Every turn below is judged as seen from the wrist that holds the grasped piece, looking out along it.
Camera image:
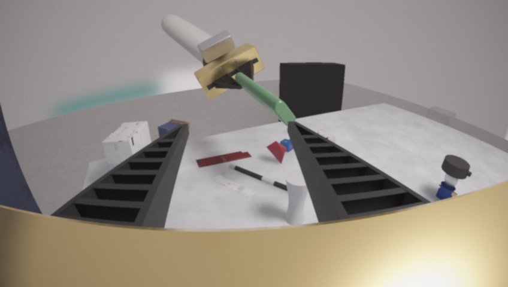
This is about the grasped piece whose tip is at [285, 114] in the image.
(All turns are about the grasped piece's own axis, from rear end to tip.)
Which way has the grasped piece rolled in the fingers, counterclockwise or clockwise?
Clockwise
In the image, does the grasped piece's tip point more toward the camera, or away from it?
Toward
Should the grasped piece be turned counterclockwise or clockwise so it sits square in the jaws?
Counterclockwise
